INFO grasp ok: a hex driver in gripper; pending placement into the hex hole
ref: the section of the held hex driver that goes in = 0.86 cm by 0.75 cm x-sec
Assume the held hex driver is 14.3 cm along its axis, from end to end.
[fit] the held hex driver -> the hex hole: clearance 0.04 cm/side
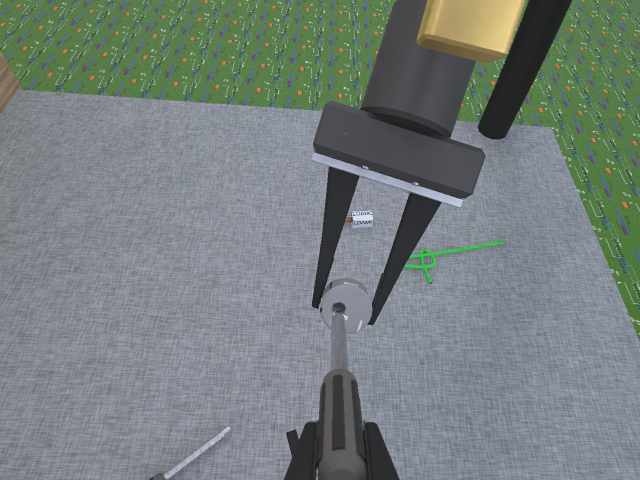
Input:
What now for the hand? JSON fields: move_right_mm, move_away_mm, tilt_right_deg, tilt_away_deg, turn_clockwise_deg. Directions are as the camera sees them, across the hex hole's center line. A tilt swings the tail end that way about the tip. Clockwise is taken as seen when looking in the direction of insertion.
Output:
{"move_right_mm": 0.5, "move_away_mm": -1.8, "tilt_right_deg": 0, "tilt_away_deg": 0, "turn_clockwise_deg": 18}
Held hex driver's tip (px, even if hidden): (338, 318)
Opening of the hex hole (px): (338, 309)
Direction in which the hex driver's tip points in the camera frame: [0.03, -0.17, 0.98]
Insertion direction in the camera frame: [0.03, -0.17, 0.98]
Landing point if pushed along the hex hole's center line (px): (337, 311)
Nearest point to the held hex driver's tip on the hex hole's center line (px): (338, 316)
